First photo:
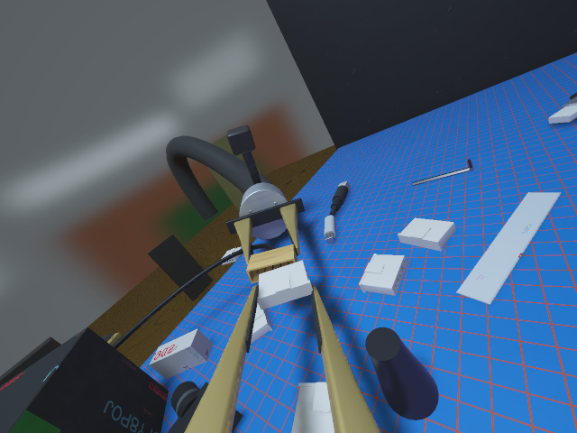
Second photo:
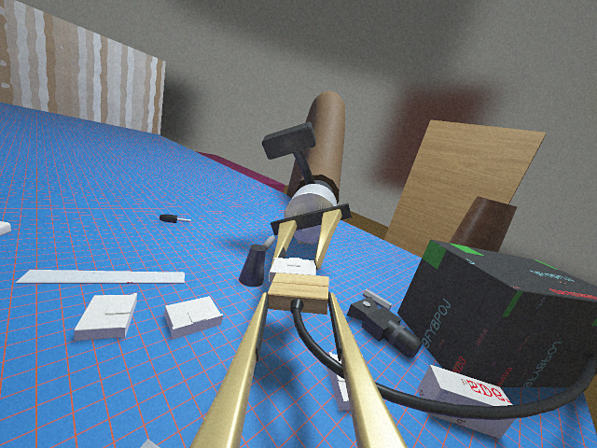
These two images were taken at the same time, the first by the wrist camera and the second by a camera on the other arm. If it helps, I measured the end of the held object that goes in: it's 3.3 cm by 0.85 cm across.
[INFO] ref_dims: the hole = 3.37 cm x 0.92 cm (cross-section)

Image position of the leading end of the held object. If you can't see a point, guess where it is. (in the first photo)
(282, 271)
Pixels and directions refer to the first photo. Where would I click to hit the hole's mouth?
(272, 271)
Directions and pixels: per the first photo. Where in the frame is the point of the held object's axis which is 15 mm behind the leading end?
(284, 285)
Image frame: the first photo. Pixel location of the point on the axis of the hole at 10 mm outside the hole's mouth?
(271, 279)
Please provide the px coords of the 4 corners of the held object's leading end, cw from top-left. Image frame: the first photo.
(258, 274), (302, 259), (306, 269), (262, 283)
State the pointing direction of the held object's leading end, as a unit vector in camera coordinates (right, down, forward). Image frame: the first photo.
[-0.10, -0.39, 0.92]
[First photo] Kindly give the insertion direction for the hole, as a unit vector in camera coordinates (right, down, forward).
[-0.01, -0.32, 0.95]
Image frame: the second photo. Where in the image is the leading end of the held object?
(292, 278)
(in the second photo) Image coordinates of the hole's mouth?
(302, 282)
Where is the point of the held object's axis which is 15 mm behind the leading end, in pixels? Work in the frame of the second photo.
(294, 269)
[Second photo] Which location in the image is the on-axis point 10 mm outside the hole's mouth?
(303, 274)
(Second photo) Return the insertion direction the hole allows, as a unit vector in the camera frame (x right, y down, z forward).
[-0.14, 0.34, -0.93]
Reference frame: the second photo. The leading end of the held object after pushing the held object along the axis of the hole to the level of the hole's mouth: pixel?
(291, 281)
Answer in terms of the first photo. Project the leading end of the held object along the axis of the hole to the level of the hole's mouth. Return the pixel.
(282, 269)
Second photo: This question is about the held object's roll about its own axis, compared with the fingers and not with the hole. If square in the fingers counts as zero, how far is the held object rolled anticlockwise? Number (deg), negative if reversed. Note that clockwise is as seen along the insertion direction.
19
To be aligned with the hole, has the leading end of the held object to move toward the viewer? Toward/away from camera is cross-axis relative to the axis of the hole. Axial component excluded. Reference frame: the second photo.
Yes
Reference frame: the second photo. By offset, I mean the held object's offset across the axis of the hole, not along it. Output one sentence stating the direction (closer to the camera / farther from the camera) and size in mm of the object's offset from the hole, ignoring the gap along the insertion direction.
The object is 2.1 mm farther from the camera.
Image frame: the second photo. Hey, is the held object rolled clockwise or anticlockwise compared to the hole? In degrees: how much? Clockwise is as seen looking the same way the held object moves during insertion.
Anticlockwise, 2°
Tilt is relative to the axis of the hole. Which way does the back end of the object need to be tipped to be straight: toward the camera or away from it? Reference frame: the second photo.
The back end needs to be tipped toward the camera.
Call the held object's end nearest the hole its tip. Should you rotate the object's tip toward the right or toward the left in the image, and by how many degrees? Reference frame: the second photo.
Toward the left, 2°
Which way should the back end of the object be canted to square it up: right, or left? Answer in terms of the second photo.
It should be canted right.
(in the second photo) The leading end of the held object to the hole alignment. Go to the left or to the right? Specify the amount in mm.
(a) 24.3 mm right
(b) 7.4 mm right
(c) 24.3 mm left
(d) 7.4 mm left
b
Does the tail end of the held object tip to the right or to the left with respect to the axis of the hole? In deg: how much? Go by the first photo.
Right, 5°
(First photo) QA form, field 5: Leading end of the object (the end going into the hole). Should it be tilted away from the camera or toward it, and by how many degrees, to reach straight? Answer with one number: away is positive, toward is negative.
4°
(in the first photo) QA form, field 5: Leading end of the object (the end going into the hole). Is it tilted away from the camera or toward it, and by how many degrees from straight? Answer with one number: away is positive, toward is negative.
-4°
